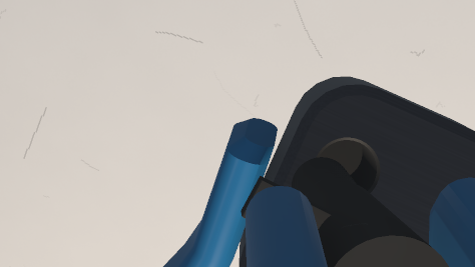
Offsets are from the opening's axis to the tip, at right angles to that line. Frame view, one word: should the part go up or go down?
up
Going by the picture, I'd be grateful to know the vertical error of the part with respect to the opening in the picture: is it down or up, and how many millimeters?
Down, 1.5 mm
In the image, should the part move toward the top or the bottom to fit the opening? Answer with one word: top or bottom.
top
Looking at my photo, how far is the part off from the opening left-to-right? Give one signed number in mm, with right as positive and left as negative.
-3.4 mm
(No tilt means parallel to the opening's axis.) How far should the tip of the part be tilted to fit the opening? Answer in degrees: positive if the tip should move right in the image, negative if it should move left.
+4°
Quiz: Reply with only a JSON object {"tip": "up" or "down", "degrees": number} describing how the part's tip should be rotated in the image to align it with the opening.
{"tip": "down", "degrees": 3}
